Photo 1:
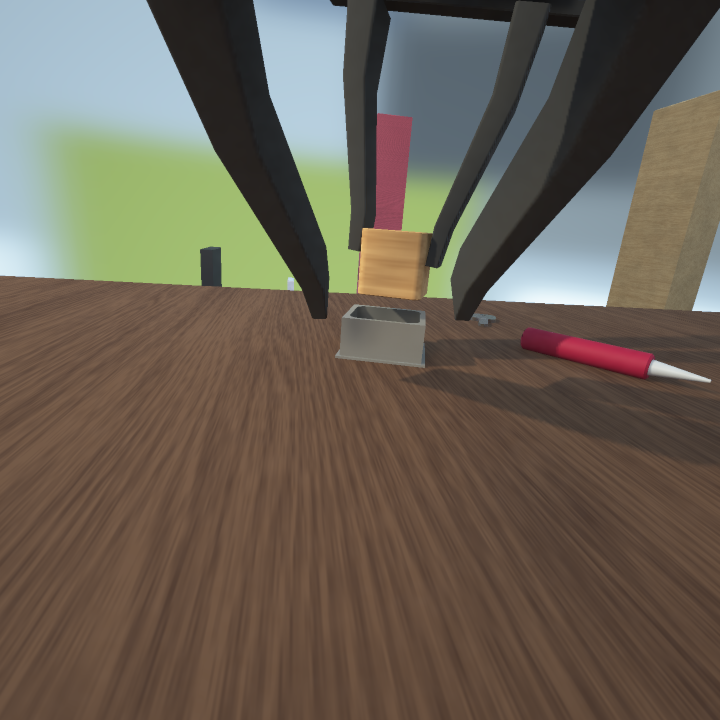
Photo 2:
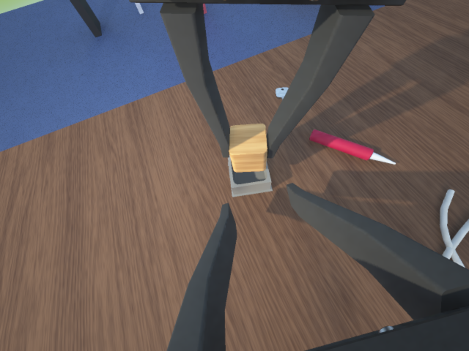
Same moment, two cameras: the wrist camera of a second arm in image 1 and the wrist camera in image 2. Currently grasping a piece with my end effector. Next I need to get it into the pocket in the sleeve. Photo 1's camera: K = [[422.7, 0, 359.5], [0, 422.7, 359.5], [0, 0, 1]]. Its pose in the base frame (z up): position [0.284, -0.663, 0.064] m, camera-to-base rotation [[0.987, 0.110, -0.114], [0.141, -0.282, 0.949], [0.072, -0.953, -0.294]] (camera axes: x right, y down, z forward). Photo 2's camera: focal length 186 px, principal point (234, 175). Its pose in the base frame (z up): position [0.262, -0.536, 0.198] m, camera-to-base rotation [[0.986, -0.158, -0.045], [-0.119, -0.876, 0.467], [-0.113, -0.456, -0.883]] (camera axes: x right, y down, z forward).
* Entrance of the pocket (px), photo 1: (386, 314)
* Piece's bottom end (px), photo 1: (393, 293)
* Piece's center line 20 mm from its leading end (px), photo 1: (397, 256)
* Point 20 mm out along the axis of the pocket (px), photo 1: (390, 276)
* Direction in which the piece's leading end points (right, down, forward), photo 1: [-0.07, 0.95, 0.29]
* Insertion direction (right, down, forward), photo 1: [-0.07, 0.95, 0.29]
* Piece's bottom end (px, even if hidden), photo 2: (249, 157)
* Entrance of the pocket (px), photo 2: (248, 167)
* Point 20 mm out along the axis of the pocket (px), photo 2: (247, 157)
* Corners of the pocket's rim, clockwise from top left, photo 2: (230, 156), (261, 151), (268, 179), (233, 185)
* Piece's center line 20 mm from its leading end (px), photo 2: (248, 146)
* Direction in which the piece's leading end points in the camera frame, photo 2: [0.11, 0.46, 0.88]
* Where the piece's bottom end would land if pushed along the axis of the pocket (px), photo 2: (249, 163)
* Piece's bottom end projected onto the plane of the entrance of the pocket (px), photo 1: (391, 312)

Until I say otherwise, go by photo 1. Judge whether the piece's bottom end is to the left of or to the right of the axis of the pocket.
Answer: Right

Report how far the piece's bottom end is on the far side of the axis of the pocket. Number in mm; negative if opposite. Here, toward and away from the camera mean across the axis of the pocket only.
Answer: 5.4

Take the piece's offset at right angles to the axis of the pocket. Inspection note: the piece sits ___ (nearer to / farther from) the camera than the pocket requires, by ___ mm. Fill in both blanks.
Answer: Farther from, 5.4 mm

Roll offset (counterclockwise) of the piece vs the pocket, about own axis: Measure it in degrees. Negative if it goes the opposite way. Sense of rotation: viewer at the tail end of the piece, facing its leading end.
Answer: -7.6

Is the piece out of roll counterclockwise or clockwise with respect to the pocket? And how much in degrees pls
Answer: 7.6° clockwise

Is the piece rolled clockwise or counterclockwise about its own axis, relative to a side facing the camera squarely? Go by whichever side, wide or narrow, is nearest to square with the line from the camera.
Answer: Clockwise

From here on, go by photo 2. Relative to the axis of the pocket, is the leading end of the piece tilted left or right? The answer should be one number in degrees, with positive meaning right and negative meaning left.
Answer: 0.0

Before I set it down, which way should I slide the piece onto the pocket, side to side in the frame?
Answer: Left
